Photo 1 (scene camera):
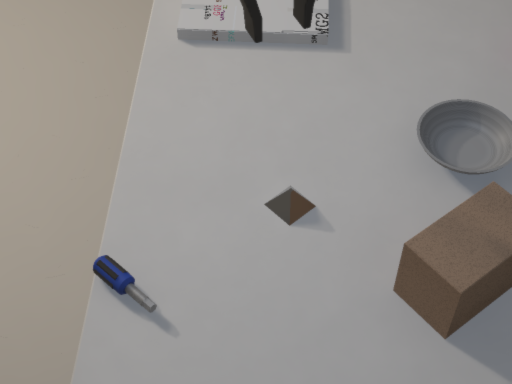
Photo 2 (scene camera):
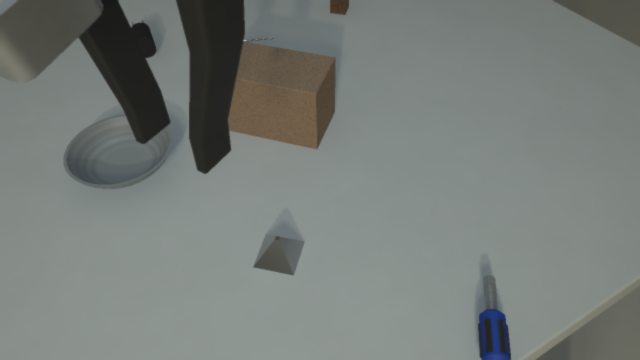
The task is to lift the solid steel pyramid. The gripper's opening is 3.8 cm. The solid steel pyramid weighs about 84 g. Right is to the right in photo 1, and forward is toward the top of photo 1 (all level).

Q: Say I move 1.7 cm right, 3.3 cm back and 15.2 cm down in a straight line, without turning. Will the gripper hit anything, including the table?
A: No
